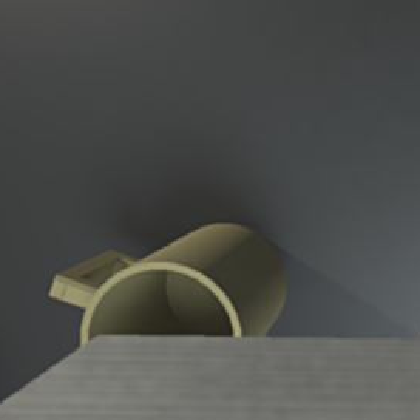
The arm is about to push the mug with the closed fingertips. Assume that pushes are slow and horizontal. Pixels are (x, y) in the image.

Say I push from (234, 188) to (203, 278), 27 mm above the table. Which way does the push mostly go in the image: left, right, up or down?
down

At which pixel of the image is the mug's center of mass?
(193, 301)

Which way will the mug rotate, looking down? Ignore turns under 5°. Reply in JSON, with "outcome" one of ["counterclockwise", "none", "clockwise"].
{"outcome": "none"}
